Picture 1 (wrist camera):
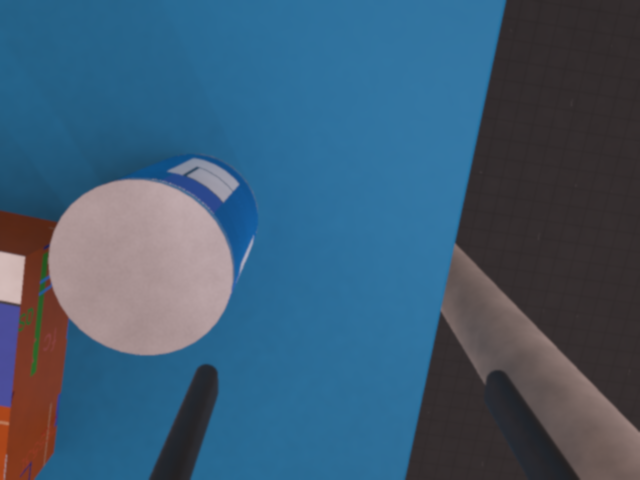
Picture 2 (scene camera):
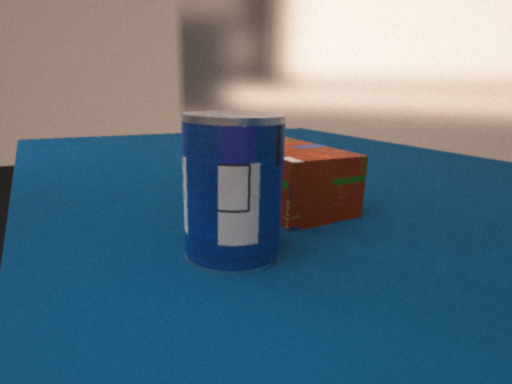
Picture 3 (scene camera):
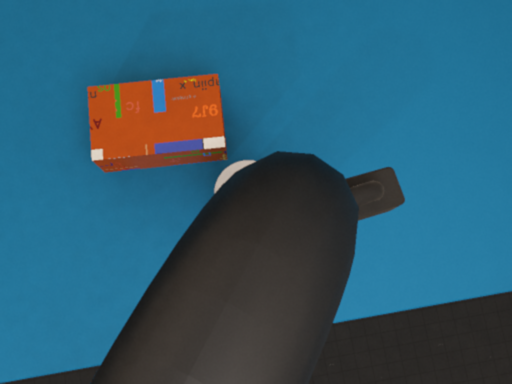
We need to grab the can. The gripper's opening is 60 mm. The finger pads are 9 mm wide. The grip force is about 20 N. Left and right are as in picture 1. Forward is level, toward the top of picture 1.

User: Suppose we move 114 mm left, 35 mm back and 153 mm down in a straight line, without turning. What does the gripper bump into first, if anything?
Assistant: The can
